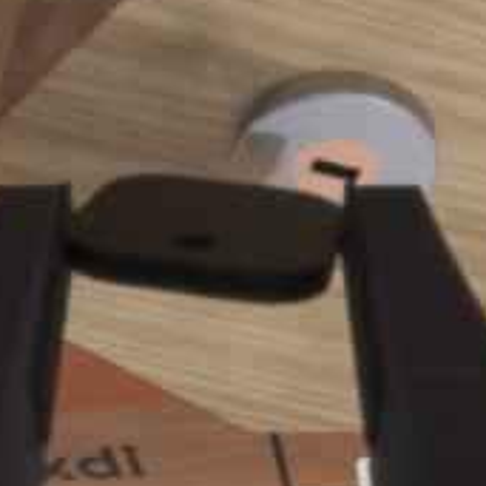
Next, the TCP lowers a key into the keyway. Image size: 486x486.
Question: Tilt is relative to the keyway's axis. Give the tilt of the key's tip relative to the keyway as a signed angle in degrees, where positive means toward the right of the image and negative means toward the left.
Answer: +7°

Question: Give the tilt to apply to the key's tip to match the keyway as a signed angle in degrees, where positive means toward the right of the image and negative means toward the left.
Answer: -7°

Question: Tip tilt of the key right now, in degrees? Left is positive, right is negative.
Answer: -7°

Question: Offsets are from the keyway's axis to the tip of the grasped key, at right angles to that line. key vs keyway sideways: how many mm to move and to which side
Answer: 9.4 mm, right

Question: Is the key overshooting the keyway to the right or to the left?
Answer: left

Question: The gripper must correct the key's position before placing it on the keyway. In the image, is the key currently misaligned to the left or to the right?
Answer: To the left

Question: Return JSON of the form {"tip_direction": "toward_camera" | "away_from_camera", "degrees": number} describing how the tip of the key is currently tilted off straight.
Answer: {"tip_direction": "away_from_camera", "degrees": 31}

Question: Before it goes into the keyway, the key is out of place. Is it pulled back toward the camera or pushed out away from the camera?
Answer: Pulled back

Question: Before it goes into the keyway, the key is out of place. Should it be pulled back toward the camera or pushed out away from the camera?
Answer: Pushed out

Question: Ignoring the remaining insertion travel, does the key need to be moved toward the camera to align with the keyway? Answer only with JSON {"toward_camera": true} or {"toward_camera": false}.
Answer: {"toward_camera": false}

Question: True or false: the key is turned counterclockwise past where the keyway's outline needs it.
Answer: True

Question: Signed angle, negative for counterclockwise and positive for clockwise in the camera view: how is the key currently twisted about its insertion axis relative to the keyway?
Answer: -18°

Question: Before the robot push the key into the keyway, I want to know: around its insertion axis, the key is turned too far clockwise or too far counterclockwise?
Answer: Too far counterclockwise
